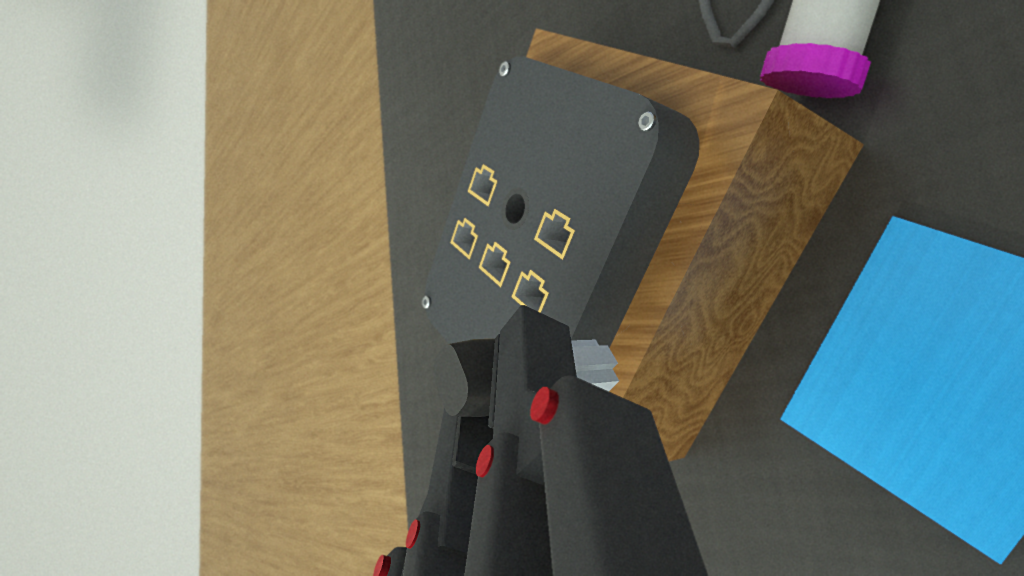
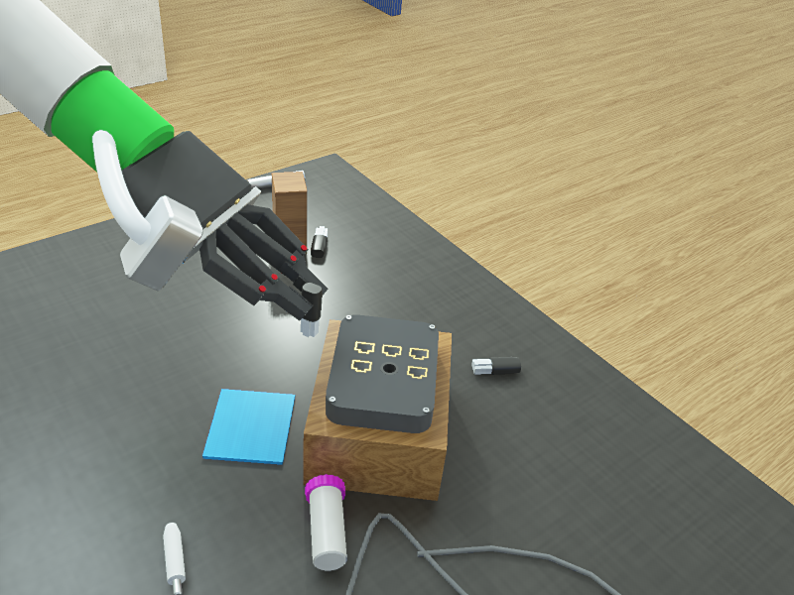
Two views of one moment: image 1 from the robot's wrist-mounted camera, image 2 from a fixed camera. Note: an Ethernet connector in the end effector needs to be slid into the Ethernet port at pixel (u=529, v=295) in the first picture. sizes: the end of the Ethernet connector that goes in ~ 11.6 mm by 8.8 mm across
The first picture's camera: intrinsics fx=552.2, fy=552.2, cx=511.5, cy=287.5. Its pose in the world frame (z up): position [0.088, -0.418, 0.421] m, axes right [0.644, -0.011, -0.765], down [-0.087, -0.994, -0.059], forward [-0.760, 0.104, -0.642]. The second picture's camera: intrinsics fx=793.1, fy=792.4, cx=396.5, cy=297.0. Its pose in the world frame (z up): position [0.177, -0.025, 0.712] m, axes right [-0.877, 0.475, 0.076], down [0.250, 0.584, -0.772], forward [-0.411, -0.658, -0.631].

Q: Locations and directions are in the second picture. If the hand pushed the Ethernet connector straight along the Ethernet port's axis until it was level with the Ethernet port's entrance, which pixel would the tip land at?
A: [309, 342]
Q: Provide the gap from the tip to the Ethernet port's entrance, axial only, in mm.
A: 10.5
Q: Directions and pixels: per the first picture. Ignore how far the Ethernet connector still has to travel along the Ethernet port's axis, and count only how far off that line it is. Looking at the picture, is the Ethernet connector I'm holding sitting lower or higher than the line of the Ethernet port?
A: lower
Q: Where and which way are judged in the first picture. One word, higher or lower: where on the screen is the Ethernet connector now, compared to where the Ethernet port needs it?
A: lower
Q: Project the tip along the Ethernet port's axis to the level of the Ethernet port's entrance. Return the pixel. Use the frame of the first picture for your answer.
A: [628, 366]
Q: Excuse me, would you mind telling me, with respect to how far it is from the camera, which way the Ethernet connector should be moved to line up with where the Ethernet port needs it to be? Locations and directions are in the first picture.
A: Farther from the camera
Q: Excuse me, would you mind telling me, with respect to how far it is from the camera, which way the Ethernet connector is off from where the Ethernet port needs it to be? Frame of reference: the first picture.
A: Too near the camera
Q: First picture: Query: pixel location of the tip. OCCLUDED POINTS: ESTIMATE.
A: [599, 368]
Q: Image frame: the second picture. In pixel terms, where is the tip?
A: [309, 332]
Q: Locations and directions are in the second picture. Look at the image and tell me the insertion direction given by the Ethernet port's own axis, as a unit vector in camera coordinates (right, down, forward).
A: [-0.08, 0.77, 0.63]
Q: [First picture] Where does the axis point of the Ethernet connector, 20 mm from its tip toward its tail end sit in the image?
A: [533, 373]
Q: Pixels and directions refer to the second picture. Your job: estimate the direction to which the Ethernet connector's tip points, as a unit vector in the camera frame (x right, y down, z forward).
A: [-0.12, 0.80, 0.59]
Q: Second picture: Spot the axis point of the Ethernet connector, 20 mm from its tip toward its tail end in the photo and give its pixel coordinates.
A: [310, 310]
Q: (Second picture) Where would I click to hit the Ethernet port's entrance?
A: [364, 346]
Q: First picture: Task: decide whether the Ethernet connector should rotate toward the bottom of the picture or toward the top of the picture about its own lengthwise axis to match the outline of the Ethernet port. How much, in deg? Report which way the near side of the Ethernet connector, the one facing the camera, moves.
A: 20 degrees up
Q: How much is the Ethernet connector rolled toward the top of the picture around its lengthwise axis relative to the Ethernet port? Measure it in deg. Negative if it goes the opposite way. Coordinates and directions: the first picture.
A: -20
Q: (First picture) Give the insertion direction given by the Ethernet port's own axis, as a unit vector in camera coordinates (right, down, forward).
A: [0.76, 0.06, 0.64]
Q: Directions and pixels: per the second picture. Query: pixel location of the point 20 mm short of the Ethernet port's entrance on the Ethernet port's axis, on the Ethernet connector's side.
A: [366, 326]
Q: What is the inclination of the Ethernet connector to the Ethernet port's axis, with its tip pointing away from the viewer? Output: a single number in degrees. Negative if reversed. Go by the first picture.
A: -3
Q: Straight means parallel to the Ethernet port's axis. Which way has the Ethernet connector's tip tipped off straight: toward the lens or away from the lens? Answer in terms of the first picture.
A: Toward the lens, by 3°.
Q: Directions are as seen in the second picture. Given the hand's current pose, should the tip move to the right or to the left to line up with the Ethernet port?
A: Right
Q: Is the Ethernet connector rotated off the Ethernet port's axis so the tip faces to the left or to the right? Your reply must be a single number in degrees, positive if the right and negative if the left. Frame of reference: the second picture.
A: -2
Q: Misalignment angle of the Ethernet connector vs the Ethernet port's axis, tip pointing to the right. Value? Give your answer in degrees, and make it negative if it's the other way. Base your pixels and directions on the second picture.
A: -2
